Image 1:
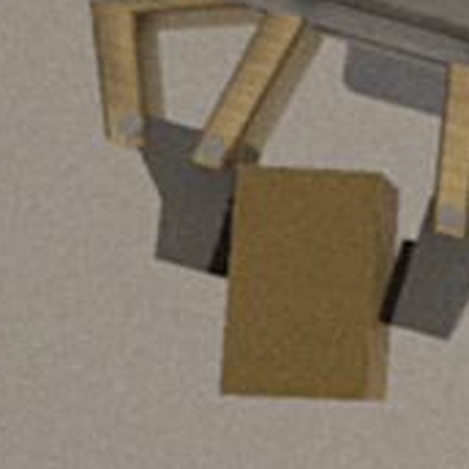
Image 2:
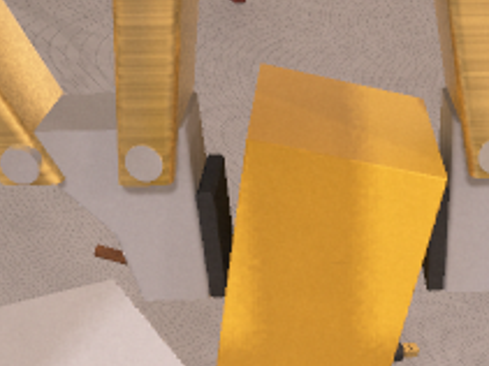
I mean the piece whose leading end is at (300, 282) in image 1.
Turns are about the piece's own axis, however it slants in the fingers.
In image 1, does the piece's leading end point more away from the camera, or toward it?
toward
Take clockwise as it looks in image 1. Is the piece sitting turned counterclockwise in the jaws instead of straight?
yes
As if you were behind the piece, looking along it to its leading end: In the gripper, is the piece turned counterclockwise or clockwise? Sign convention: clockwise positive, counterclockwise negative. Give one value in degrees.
13
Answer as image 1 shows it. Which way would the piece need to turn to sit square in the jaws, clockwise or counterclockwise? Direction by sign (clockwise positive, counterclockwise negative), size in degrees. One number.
13
